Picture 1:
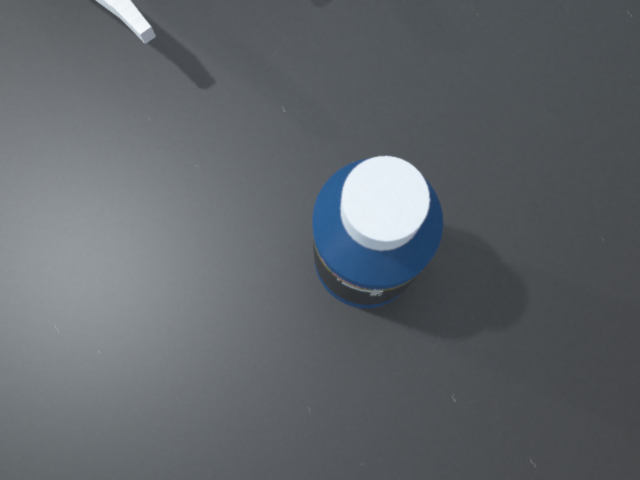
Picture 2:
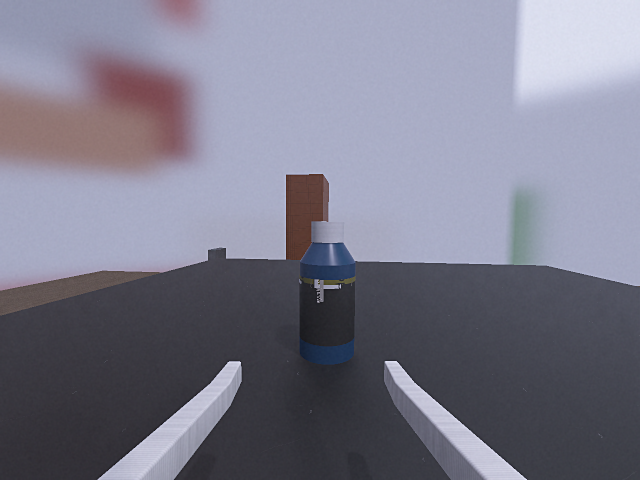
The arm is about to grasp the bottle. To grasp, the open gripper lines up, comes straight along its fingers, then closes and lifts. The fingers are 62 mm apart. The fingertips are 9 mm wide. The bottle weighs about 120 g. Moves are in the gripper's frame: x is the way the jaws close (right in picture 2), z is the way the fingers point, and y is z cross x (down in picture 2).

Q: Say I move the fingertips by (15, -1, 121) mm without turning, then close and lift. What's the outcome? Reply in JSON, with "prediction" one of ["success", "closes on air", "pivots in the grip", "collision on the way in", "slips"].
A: {"prediction": "success"}

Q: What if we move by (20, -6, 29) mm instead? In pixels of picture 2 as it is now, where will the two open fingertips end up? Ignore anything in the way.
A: (293, 331) and (408, 331)

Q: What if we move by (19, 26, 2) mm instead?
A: (286, 427) and (424, 426)

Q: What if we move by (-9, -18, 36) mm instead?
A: (240, 306) and (353, 306)

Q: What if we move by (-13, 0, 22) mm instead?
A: (226, 350) and (349, 349)
